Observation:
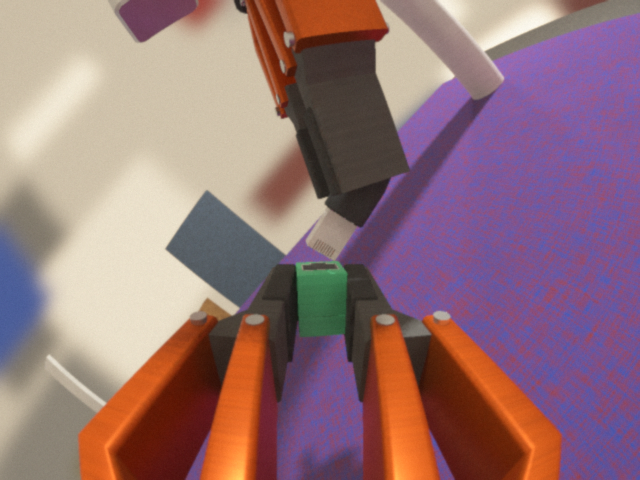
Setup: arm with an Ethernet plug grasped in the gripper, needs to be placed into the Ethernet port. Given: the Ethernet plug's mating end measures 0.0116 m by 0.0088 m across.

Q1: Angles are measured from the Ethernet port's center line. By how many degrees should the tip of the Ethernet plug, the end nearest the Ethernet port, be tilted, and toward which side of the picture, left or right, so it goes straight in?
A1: 33° to the right

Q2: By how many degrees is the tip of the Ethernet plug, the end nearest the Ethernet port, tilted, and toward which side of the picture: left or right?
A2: 33° to the left
